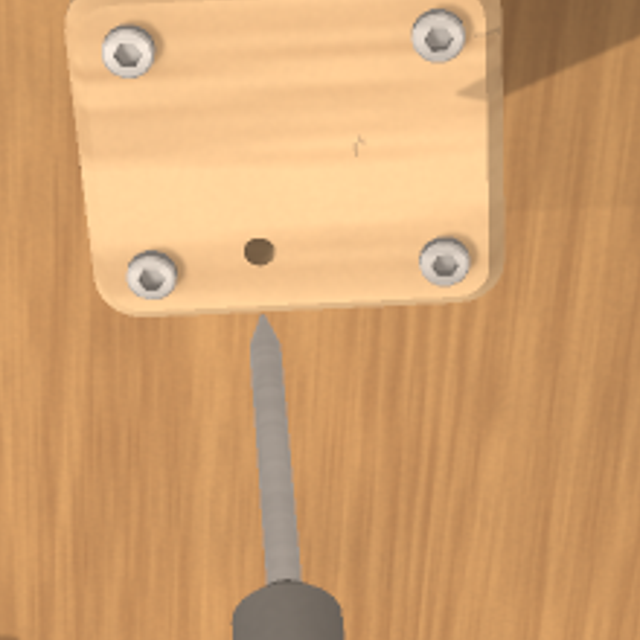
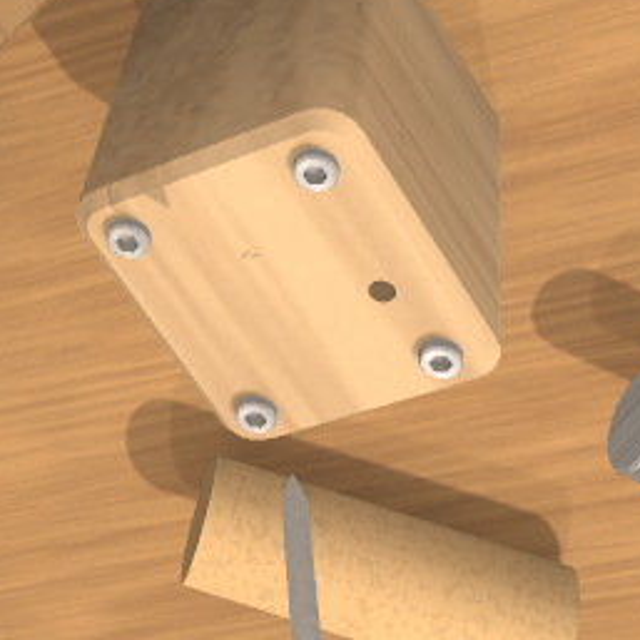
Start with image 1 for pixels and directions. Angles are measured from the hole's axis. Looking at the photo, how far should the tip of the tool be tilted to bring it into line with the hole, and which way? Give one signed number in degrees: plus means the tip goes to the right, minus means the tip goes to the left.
5°
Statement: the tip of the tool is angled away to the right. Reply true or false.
false
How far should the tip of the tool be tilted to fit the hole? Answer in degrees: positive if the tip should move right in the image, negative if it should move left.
+5°
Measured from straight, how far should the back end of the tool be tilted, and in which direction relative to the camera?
12°, toward the camera
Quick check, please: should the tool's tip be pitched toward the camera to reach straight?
No
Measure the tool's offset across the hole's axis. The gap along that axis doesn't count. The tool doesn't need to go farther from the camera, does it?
Yes, it does.
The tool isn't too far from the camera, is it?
No, it isn't.
